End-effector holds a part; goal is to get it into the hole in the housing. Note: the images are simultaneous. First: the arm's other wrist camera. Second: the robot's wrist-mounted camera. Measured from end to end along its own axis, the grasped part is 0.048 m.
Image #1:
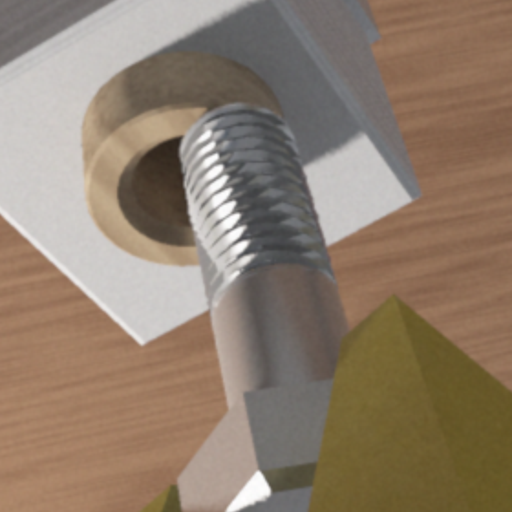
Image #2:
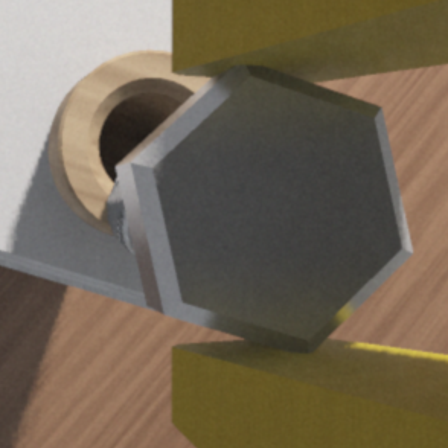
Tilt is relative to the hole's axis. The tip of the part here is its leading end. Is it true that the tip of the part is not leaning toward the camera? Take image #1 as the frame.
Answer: No
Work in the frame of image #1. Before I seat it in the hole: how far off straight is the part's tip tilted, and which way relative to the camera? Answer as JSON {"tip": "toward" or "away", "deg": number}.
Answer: {"tip": "toward", "deg": 2}
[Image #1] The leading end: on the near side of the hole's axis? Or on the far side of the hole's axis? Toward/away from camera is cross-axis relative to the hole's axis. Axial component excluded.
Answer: Near side
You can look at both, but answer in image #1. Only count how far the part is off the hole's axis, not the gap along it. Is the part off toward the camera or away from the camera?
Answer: toward the camera
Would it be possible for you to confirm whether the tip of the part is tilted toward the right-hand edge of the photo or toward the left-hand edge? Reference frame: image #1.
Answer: It is tilted toward the left-hand edge.
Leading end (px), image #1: [236, 147]
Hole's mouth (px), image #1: [193, 191]
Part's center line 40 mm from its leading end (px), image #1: [312, 459]
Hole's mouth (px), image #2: [154, 145]
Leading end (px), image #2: [157, 209]
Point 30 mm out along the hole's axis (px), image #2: [228, 125]
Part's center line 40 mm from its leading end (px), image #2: [248, 209]
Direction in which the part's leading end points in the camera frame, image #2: [-0.17, 0.00, 0.99]
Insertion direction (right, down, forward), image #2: [-0.21, 0.00, 0.98]
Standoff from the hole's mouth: 0 mm
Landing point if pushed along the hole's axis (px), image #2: [156, 209]
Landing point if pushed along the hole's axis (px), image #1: [236, 144]
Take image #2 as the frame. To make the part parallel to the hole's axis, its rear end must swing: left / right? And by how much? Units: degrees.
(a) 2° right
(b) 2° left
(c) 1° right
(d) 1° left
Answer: a
